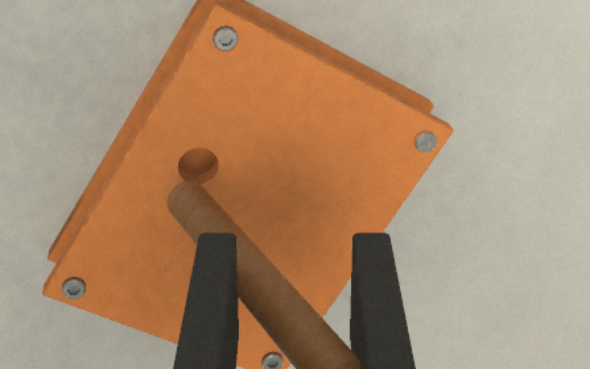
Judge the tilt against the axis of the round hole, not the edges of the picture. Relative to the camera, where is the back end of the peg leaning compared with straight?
Away from the camera
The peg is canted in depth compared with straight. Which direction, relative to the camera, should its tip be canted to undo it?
Away from the camera
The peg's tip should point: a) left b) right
b
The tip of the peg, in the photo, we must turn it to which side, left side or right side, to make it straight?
right
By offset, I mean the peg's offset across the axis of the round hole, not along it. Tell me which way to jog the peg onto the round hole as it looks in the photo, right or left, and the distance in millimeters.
Right, 4 millimeters
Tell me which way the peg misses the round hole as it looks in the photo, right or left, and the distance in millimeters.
Left, 4 millimeters
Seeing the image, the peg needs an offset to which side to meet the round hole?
The right
